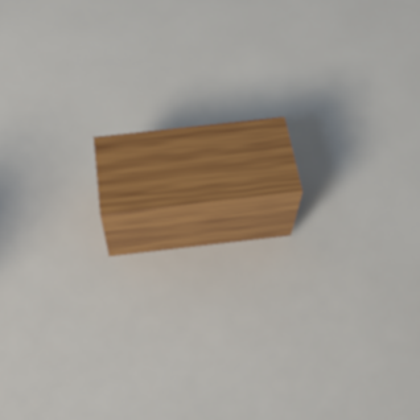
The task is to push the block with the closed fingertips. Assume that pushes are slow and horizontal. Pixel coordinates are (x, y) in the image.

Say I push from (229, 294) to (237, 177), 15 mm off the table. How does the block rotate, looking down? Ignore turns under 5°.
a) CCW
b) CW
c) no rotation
a

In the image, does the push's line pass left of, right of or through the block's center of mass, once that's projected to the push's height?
Right of it
